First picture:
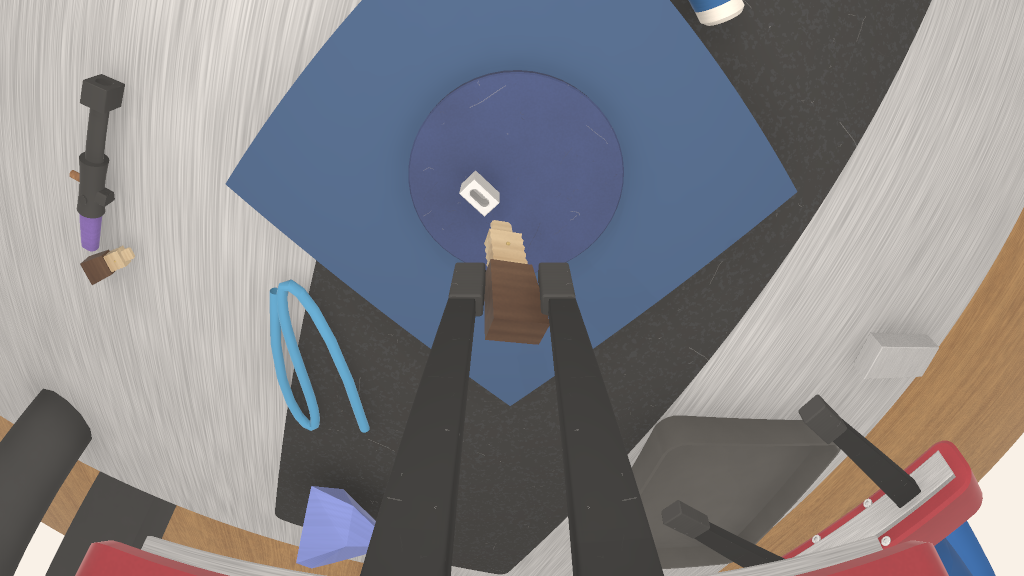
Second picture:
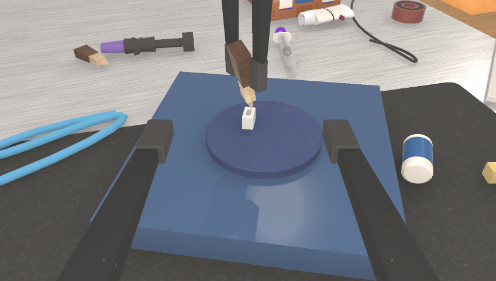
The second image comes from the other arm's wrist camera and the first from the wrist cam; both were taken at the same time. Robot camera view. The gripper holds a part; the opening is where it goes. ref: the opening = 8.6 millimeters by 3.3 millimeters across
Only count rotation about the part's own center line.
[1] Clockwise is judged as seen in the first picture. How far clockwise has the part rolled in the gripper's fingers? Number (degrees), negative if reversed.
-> 17
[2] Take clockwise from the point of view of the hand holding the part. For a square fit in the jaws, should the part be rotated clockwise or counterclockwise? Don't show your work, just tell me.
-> counterclockwise
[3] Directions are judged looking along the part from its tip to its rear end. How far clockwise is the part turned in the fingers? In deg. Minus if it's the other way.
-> -17
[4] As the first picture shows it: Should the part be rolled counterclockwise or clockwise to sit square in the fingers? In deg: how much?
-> 17 degrees counterclockwise
